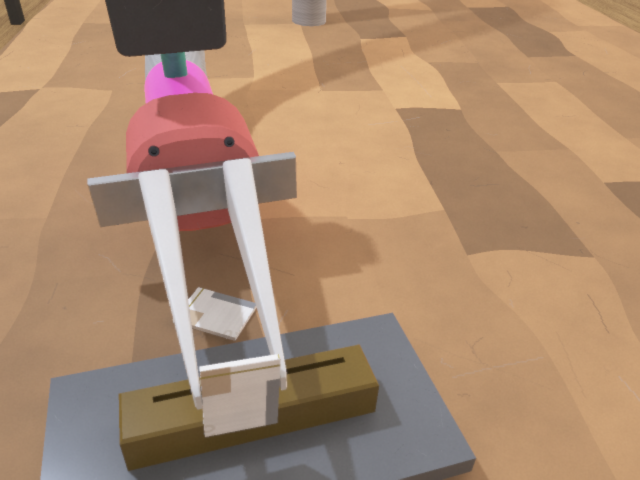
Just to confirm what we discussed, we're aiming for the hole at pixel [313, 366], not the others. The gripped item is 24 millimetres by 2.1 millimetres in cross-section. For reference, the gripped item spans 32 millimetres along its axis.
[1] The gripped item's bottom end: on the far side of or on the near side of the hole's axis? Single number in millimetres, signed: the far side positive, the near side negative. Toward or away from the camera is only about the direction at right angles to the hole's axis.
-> -26.0
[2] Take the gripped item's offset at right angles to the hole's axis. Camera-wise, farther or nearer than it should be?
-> Nearer
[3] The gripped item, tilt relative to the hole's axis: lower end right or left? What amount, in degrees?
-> Left, 2 degrees
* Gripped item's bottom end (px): (241, 427)
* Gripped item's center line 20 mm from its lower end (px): (240, 388)
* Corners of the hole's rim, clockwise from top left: (280, 370), (343, 356), (345, 362), (282, 375)
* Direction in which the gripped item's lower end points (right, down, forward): [-0.08, 0.80, 0.59]
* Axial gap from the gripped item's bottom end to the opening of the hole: 0.7 mm
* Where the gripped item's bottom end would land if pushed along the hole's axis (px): (241, 428)
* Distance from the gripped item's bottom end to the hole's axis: 36.4 mm
